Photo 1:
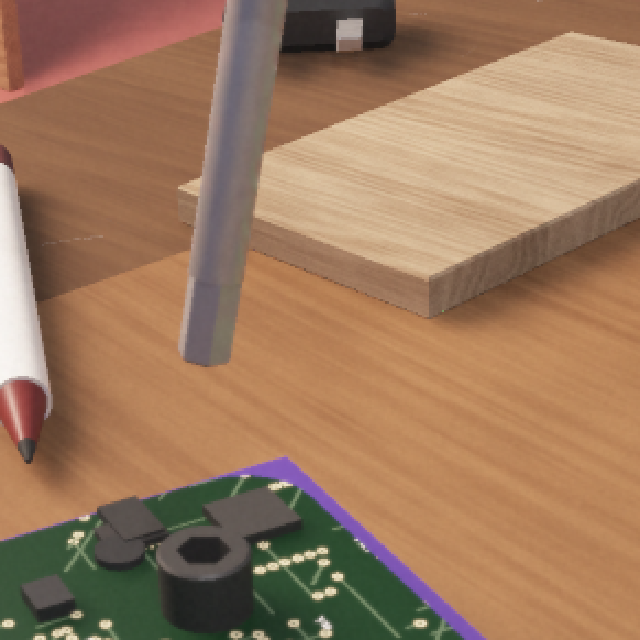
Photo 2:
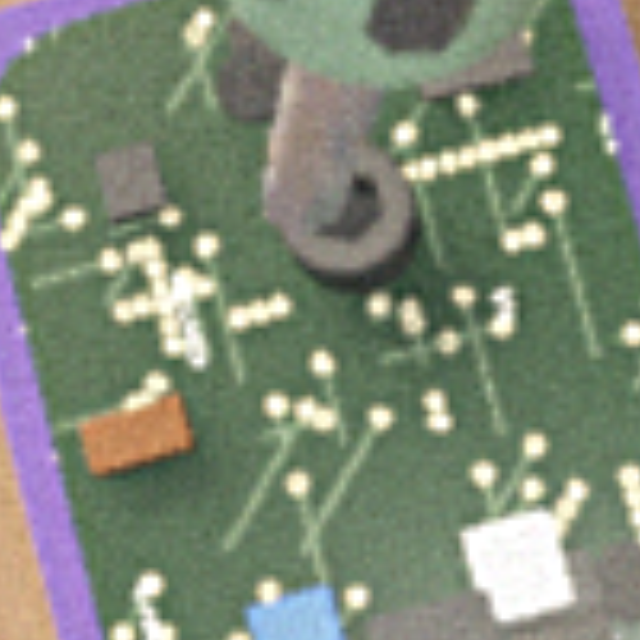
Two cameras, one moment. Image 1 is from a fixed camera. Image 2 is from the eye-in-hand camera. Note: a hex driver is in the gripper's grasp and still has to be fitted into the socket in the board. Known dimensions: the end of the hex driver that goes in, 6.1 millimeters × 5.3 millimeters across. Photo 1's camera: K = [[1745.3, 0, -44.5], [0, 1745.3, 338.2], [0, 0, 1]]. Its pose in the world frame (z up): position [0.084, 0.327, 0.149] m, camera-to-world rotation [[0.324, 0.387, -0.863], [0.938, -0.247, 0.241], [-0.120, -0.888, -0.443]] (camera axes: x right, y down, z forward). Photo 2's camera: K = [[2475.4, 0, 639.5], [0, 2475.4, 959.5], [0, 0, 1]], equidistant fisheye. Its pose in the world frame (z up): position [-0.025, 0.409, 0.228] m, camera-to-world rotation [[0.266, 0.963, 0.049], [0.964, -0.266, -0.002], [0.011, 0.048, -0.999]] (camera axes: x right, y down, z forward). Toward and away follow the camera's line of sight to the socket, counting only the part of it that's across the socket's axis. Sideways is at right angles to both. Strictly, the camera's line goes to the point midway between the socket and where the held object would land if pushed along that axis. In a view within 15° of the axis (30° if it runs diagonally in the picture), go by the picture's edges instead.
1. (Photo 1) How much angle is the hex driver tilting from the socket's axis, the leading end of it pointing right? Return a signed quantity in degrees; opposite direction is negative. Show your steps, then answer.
Leading end at (203, 358)
30 mm back along its center line: (242, 98)
If it were straight, that would be at (186, 104)
The difference has a component of 56.3 px right
At about 9.63 px/mm, that's 56.3 / 9.63 = 5.8 mm
Its top leans asin(5.8 / 30) = 11° that way, so its leading end points left
=> -11
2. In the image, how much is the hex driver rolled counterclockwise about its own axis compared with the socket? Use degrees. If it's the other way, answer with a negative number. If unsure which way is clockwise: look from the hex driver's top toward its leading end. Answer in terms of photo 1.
-16
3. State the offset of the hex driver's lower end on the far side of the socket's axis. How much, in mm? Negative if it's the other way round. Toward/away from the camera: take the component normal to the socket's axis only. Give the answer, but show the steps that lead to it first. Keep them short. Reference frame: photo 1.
Photo 1: leading end at (203, 358), socket at (203, 550)
Photo 2: leading end at (301, 199), socket at (344, 206)
Let g be the gap along the axis, d the offset away from photo 1's camera, and s the offset to the right in photo 1
s ≈ 1.5 mm
In photo 1 it looks 21.3 mm out along the axis: 0.83 g + 0.56 d = 21.3
In photo 2 it looks 1.6 mm out along the axis: 0.27 g + 0.82 d - 0.51 s = 1.6
Solving: g = 30.5 mm, d = -7.2 mm
=> -7.2
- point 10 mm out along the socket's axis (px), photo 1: (198, 481)
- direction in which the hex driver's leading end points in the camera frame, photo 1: [-0.08, 0.92, 0.39]
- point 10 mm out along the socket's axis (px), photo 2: (331, 174)
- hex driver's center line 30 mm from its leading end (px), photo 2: (344, 49)
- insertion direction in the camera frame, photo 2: [-0.01, -0.05, 1.00]
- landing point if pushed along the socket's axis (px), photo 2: (346, 292)
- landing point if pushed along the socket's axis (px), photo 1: (218, 584)
